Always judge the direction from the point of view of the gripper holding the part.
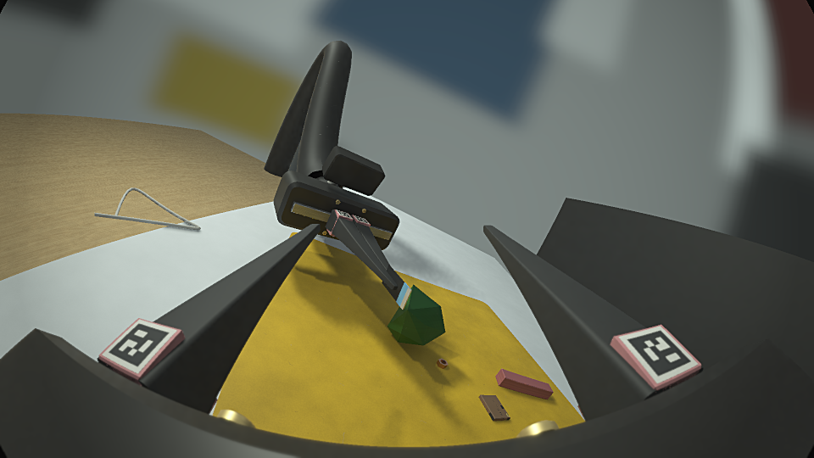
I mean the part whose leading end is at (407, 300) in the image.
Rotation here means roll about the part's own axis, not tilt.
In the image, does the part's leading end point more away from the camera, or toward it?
Toward
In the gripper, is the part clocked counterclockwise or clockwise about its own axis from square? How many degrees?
Clockwise, 7 degrees
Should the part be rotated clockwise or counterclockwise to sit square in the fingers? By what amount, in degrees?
Counterclockwise, 7 degrees
